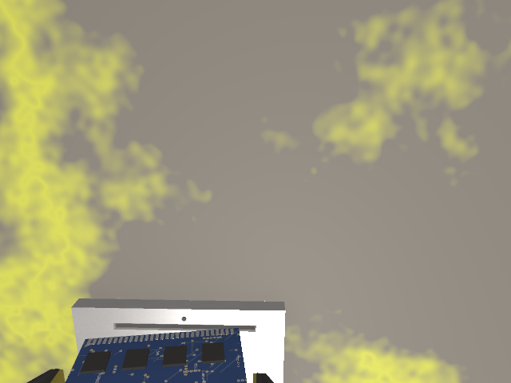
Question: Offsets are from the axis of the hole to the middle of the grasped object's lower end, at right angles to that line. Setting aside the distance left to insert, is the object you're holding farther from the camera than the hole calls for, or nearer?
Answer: Nearer
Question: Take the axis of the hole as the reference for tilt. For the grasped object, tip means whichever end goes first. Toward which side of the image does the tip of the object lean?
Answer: Left
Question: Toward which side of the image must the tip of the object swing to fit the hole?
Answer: Right
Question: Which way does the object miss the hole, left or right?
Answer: left
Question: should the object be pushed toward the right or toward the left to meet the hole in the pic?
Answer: toward the right
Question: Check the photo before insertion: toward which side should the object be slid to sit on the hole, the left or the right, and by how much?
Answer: The right, 7.1 mm
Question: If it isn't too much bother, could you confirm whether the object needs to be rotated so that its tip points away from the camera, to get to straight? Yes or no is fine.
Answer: No
